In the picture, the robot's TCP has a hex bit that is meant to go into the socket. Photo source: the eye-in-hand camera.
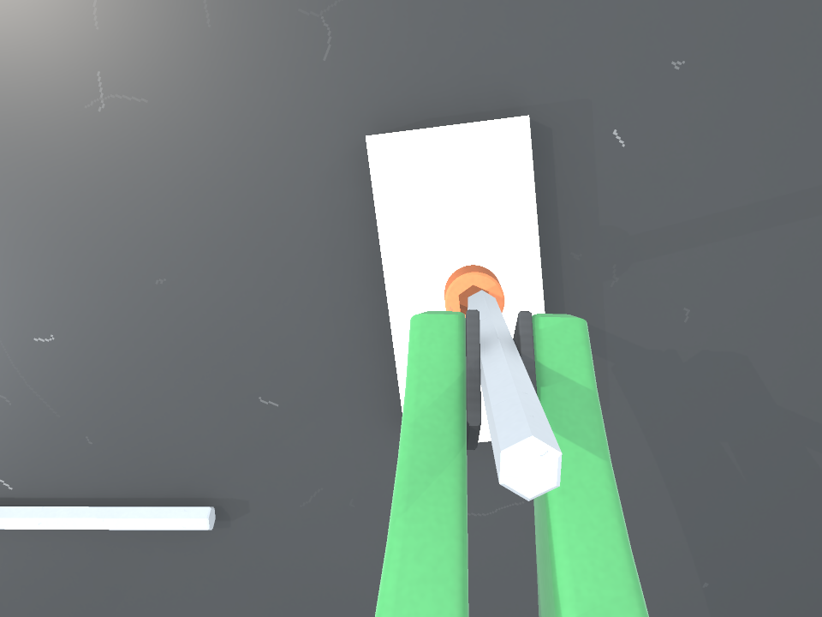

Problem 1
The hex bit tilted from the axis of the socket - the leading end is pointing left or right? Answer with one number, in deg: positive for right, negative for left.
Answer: 0
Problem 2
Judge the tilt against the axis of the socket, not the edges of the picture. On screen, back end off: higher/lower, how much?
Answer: Higher, 3°
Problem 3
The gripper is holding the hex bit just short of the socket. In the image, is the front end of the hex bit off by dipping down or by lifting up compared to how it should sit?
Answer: down
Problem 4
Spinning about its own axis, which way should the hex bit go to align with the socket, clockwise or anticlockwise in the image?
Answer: It should go anticlockwise.
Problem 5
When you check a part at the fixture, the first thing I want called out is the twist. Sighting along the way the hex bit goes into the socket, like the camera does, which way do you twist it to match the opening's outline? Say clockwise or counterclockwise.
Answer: counterclockwise
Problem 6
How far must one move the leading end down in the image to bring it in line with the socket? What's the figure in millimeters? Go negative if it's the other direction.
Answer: 0
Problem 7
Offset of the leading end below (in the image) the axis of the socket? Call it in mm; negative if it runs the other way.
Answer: 0
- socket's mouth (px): (474, 302)
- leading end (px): (481, 305)
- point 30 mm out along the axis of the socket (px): (486, 352)
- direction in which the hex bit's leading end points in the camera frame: [0.04, -0.19, 0.98]
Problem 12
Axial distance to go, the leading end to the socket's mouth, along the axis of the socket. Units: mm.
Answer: Can't tell exactly when looking along the axis: roughly 0 to 12 mm. A side view would help.
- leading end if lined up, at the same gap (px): (475, 303)
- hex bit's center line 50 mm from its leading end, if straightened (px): (509, 414)
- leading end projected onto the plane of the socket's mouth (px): (480, 303)
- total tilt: 3°
